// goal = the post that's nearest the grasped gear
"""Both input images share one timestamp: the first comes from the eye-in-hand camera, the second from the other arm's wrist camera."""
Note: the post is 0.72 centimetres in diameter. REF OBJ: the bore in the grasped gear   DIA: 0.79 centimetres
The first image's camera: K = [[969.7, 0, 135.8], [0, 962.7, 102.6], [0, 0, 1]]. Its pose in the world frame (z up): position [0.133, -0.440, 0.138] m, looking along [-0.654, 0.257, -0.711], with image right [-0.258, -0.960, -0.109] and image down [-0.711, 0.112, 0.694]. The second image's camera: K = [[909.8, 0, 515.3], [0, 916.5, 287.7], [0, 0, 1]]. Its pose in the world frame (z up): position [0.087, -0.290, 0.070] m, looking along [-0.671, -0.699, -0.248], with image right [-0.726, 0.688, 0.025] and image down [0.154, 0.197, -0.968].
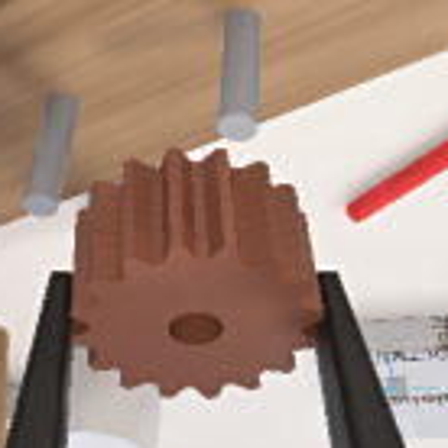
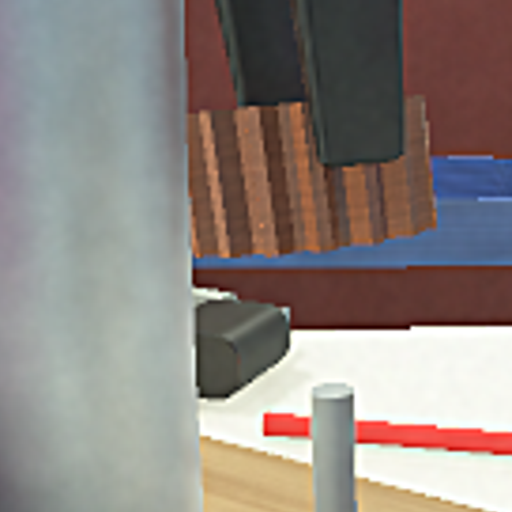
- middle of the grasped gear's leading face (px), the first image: [190, 229]
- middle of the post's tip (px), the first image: [237, 128]
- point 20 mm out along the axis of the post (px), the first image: [233, 213]
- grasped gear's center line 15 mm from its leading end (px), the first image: [194, 306]
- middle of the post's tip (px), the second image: [332, 390]
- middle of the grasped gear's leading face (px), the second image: [317, 237]
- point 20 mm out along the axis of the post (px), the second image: [329, 271]
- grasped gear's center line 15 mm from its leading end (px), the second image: [304, 135]
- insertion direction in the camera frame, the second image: [-0.02, 0.97, 0.25]
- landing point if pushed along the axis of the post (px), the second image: [322, 408]
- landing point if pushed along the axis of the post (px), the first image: [201, 110]
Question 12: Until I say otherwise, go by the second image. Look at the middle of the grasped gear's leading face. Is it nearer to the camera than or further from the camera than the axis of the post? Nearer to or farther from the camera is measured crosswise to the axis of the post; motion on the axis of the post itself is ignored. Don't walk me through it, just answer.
nearer
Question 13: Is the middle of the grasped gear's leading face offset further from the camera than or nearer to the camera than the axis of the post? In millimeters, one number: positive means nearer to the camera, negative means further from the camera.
+8
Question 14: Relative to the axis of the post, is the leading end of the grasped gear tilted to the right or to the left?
right
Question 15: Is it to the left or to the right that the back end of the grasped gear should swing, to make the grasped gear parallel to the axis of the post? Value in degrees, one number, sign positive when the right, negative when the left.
+5
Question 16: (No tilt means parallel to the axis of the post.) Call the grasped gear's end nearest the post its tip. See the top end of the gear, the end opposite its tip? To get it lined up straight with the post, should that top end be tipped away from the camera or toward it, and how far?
Toward the camera, 5 degrees.
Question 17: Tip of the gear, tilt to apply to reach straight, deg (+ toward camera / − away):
-5°
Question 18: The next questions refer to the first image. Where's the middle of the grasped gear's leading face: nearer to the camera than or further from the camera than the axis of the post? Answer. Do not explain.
nearer
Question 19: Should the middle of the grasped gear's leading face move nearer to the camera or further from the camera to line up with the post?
further
